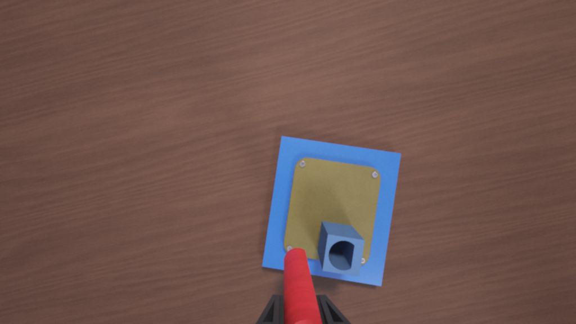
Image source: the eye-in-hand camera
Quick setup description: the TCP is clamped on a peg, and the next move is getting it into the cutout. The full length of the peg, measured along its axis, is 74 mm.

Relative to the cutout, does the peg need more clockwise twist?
Yes.
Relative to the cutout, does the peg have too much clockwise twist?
No.
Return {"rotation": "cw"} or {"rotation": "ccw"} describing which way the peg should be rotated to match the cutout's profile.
{"rotation": "cw"}
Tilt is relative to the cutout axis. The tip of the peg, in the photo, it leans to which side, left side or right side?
left
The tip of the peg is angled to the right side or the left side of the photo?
It is angled to the left side.
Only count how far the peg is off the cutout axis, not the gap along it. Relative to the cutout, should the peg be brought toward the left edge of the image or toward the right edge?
It should be brought toward the right edge.
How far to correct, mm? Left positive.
-27.9 mm
